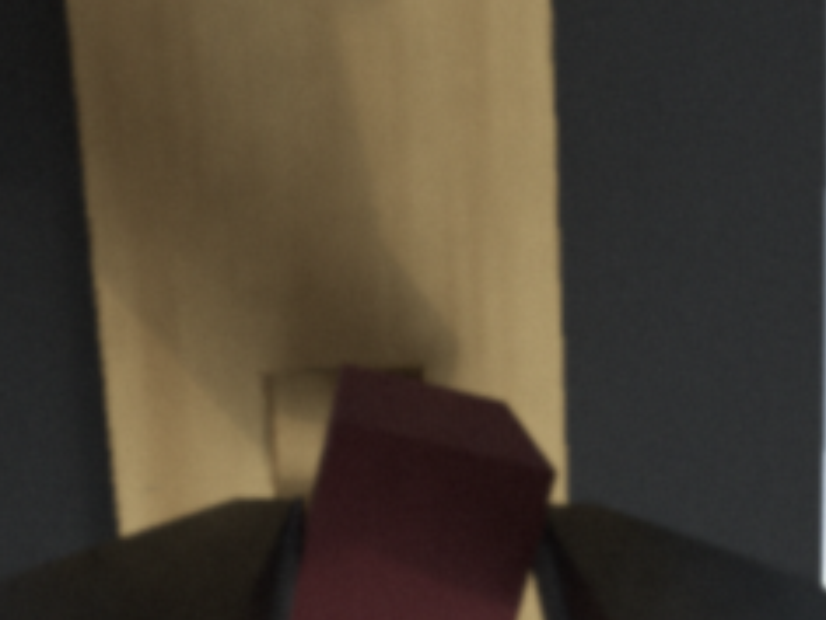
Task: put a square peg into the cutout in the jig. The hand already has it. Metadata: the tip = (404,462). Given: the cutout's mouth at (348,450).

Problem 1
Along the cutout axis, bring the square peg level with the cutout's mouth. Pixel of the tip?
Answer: (404,446)

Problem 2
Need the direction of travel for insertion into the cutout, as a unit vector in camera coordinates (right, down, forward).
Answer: [0.01, -0.20, 0.98]

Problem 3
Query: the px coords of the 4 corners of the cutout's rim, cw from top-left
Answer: (263,375), (423,367), (431,524), (275,532)

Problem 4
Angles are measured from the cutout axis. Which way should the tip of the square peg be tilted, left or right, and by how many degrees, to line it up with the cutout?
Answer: Right, 2 degrees

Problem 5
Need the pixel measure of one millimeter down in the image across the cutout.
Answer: 9.0

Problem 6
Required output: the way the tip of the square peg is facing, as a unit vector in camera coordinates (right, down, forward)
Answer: [-0.03, -0.21, 0.98]

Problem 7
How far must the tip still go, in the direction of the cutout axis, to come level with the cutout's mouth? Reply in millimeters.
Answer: Hard to tell from nearly end-on: probably 0 to 14 mm. A look from the side would settle it.

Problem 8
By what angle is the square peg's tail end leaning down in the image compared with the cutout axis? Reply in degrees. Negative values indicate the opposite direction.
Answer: 0

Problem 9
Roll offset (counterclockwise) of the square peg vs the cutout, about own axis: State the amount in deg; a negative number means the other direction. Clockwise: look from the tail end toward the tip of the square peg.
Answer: -17

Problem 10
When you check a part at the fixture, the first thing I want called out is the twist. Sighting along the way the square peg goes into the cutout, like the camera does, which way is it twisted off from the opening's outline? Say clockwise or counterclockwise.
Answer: clockwise

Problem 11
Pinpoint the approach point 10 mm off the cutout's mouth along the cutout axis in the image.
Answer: (343,467)

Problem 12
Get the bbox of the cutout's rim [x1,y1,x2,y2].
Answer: [263, 367, 431, 532]

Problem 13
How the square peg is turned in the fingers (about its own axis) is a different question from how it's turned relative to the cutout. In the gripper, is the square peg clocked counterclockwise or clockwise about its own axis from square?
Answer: Clockwise

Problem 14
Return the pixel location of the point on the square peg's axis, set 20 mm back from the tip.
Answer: (411,503)
